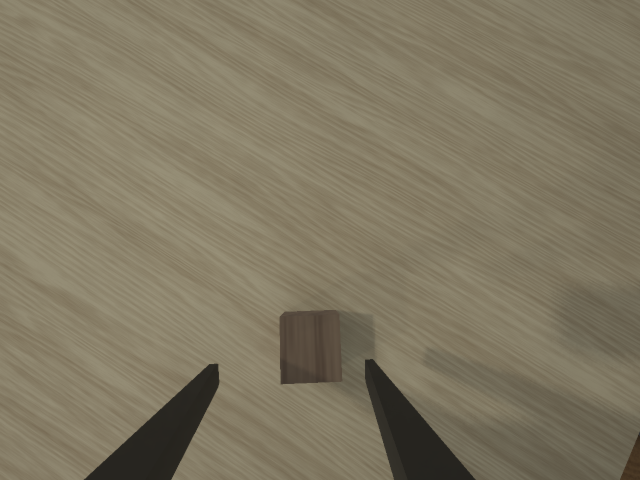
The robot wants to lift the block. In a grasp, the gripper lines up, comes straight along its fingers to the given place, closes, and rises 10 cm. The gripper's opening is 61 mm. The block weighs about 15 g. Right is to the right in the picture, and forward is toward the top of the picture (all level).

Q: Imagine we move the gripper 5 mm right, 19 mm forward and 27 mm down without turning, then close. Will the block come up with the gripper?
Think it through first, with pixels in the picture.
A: Open fingertips: (247, 318) and (365, 315)
Their height above the table: 20 mm
Way in: clear.
The fingers overlap it by 7 mm from their tips.
Width at the pads: 29 mm
Once gripped, the pads press on it head-on.
Weight: about 15 g
Center of mass: (310, 343)
The pads can hold that.
Answer: Yes.

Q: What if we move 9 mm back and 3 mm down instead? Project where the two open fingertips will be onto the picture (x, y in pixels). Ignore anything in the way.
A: (219, 393) and (364, 388)

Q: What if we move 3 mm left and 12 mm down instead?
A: (221, 365) and (354, 361)

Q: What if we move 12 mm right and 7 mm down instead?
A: (250, 368) and (389, 364)
